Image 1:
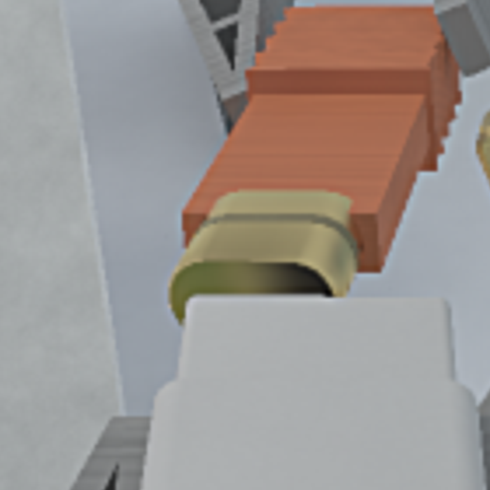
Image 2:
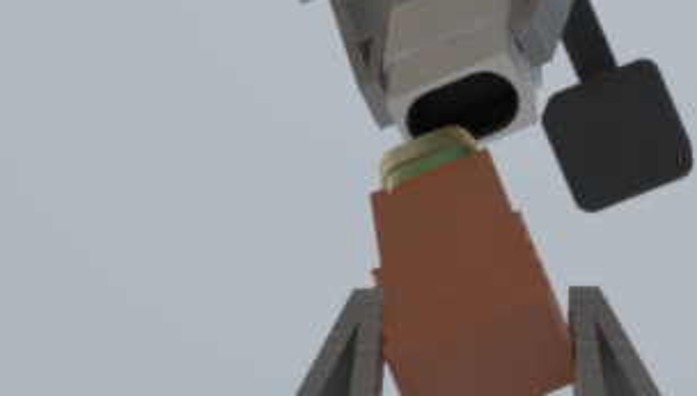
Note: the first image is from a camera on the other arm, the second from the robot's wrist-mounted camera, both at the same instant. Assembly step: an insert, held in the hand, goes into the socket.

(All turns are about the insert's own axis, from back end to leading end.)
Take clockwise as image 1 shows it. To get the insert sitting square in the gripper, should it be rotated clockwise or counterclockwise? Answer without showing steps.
counterclockwise
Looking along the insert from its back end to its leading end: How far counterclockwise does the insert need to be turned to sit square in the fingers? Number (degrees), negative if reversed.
-19
